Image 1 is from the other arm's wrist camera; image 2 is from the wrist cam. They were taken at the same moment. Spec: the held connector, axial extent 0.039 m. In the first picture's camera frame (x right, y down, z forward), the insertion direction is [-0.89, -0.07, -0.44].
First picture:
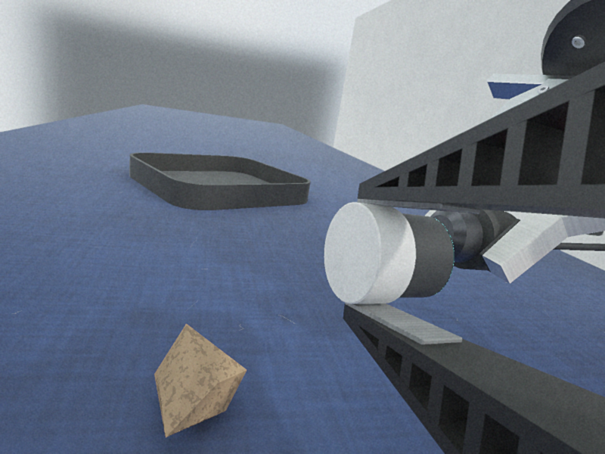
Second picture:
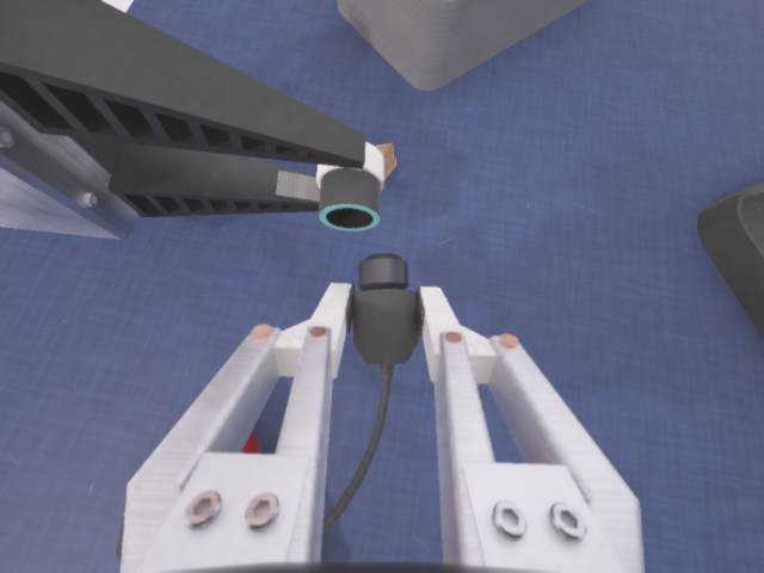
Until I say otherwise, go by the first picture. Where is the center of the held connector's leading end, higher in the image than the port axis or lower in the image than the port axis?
higher
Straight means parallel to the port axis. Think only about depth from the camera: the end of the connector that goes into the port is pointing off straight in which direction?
Toward the camera
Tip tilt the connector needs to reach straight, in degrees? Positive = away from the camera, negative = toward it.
+3°
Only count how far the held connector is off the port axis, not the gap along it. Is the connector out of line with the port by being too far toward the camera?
No
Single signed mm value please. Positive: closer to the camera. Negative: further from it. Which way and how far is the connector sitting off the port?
-11.4
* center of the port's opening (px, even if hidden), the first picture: (422, 256)
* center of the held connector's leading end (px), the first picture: (438, 233)
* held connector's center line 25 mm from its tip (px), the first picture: (484, 239)
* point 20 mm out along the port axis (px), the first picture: (468, 258)
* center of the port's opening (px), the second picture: (349, 219)
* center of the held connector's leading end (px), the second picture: (382, 257)
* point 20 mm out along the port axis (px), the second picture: (348, 266)
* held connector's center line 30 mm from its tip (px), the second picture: (385, 337)
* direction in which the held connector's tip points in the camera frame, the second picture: [-0.03, -0.98, 0.17]
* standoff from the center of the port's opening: 17.4 mm
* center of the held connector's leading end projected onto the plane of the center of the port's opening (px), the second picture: (382, 215)
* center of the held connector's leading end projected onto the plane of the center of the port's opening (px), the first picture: (399, 230)
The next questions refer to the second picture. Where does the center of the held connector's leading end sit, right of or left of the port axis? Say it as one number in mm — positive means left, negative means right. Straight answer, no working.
-13.2
